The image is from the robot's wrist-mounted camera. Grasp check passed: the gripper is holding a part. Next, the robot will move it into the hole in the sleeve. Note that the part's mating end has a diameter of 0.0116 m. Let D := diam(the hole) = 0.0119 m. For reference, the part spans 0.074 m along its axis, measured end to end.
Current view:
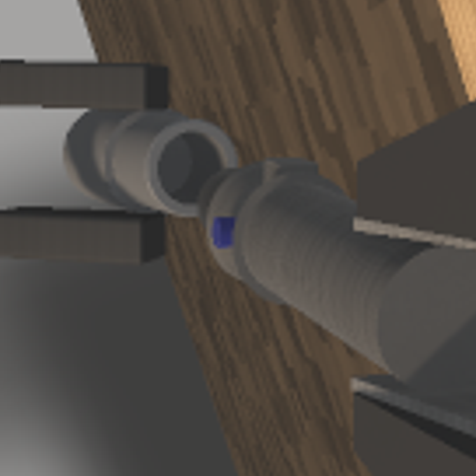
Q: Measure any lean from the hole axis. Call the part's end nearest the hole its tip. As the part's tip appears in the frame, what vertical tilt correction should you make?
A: Tip tilted down
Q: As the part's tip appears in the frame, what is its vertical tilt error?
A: Tip tilted up
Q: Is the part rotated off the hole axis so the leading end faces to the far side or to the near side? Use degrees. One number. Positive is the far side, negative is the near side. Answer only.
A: 4
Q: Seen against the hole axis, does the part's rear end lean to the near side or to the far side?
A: Near side
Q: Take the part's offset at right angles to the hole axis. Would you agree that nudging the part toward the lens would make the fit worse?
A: No
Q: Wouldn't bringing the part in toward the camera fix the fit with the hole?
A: Yes
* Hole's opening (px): [193, 168]
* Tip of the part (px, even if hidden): [232, 204]
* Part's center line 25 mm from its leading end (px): [285, 232]
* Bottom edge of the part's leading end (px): [224, 238]
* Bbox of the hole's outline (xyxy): [157, 131, 227, 204]
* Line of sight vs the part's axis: 19 degrees
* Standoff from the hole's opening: 0.0100 m
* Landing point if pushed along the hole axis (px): [209, 198]
